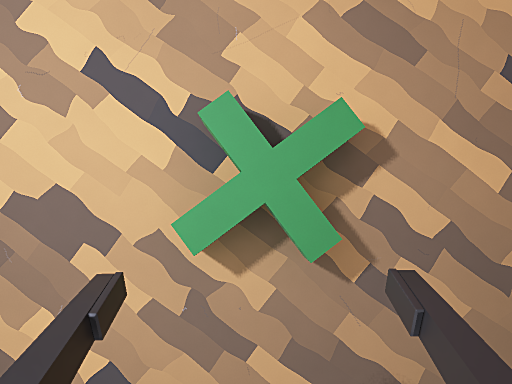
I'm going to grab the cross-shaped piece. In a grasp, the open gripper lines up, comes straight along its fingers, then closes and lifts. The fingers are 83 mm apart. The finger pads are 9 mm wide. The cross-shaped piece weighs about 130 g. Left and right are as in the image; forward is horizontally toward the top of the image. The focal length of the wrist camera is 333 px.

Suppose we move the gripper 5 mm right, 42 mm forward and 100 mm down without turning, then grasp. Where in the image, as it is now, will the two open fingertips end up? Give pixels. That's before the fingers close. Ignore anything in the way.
[198, 182] and [330, 180]

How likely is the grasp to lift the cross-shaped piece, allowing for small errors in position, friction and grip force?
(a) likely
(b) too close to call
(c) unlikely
a

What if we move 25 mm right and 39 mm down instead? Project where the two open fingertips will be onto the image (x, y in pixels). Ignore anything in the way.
[218, 264] and [408, 262]

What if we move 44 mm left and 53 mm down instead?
[77, 260] and [251, 258]
